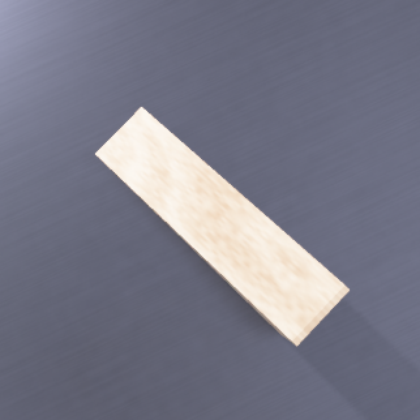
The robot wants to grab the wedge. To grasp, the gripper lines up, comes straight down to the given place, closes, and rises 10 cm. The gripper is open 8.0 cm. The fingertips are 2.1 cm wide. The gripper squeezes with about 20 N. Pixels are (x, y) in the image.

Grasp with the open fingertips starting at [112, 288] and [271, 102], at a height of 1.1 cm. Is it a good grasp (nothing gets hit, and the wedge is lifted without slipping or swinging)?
Yes
